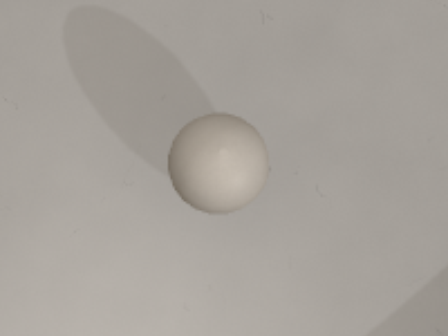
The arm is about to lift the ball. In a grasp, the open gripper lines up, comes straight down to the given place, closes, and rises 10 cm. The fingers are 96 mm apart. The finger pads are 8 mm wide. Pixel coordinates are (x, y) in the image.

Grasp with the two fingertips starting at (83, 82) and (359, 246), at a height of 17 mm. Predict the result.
It's held firmly, and lifts cleanly.
